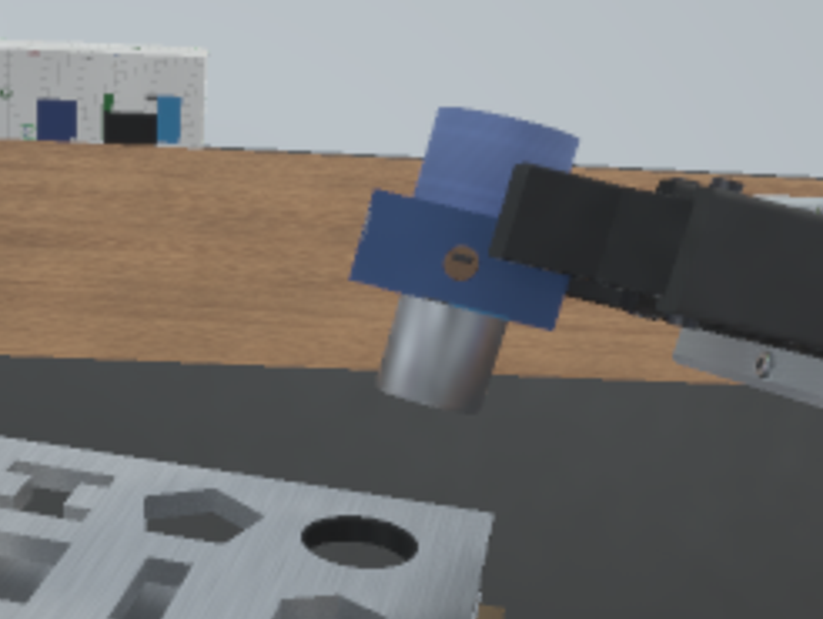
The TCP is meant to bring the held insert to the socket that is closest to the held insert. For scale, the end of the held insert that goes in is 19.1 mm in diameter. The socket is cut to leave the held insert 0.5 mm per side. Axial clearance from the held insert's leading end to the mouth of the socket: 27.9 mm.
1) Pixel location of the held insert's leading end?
(426, 400)

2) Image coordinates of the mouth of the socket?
(359, 541)

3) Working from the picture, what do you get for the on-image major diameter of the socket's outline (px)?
110

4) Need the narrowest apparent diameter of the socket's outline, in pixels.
48

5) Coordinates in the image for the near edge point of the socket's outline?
(355, 565)

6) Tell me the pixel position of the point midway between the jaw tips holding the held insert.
(463, 206)

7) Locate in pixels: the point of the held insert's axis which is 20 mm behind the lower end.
(459, 290)

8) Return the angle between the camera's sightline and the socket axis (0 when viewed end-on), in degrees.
63.4

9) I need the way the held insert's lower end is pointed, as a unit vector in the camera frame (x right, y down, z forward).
[-0.24, 0.95, 0.21]

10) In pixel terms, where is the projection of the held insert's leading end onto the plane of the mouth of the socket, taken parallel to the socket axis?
(408, 540)

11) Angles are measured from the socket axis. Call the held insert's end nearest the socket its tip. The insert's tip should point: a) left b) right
b

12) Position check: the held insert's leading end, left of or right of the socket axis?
right

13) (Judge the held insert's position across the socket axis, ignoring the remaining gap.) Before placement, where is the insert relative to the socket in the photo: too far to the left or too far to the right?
It's too far to the right.

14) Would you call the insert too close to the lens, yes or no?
No

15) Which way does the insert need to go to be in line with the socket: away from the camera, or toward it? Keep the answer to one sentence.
It needs to go toward the camera.

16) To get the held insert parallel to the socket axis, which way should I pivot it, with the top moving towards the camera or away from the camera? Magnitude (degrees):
16.3° towards

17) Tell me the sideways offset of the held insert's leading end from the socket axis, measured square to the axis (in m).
0.0092
